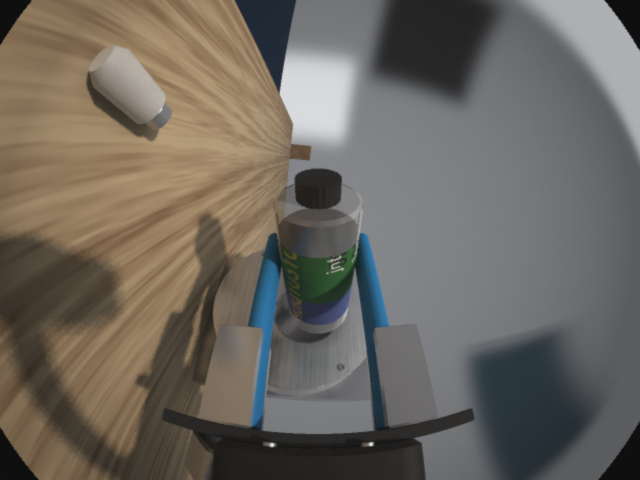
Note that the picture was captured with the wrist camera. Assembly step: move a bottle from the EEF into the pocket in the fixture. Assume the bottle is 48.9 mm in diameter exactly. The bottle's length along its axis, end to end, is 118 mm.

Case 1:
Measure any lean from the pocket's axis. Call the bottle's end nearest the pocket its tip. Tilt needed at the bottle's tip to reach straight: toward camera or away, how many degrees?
Away, 4°
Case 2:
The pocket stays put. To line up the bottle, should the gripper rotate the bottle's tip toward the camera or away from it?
Rotate the tip 4° away from the camera.
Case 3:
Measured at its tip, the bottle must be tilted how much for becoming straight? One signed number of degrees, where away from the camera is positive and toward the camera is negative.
+4°
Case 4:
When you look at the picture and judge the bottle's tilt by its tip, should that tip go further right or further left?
The tip should go further left.
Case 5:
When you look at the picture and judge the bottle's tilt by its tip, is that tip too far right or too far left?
The tip is too far right.
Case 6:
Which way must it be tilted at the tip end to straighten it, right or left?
left
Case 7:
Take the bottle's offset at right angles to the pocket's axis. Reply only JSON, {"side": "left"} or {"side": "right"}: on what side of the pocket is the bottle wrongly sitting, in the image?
{"side": "right"}
